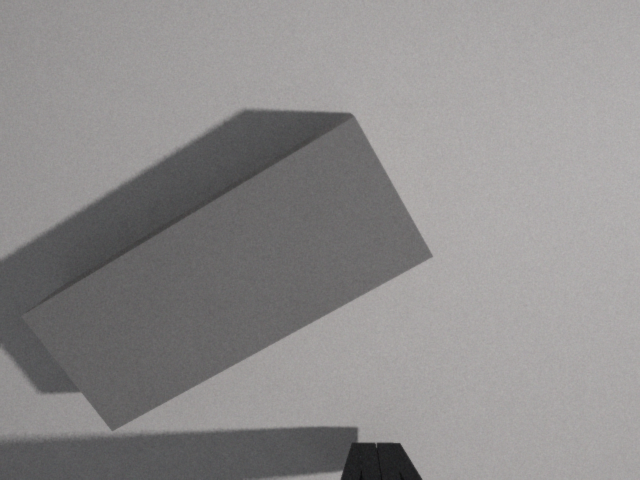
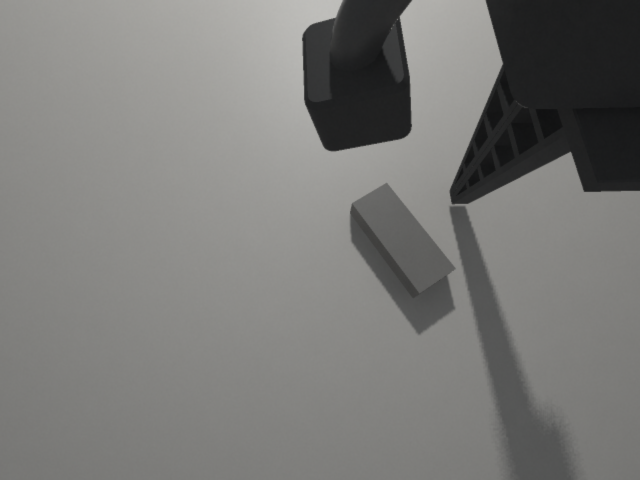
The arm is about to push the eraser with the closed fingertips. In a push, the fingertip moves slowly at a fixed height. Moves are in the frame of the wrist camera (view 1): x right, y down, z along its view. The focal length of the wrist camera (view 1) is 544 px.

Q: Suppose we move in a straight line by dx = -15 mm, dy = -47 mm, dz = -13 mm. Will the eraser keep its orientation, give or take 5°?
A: No.
